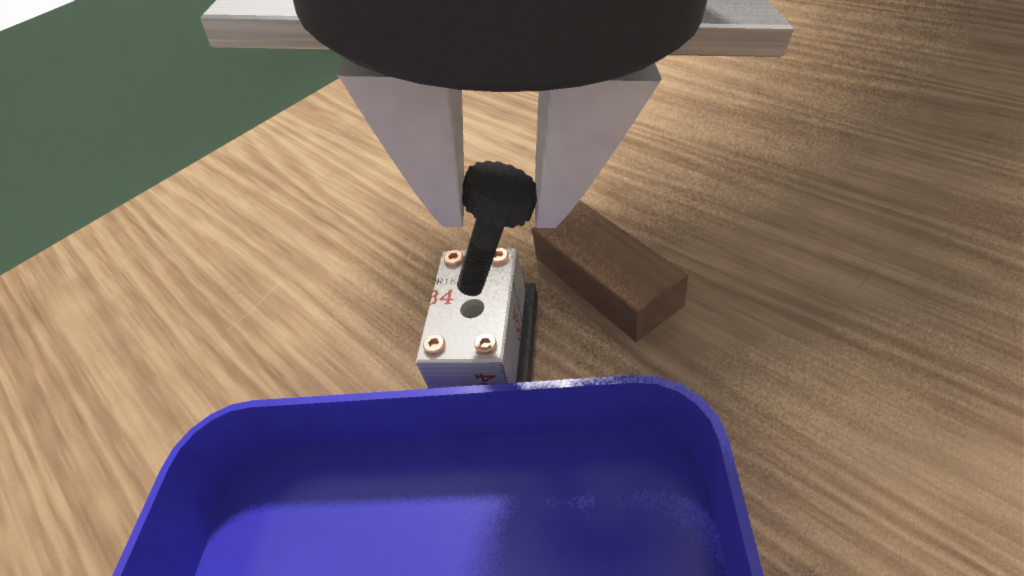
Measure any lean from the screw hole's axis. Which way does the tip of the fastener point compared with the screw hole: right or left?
Left

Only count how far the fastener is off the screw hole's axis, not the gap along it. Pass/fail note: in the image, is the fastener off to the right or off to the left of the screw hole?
Off to the right

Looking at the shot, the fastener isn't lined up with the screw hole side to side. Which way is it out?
Right

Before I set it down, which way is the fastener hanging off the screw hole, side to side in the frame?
Right

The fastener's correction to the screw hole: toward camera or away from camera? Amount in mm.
Away from camera, 8.3 mm.
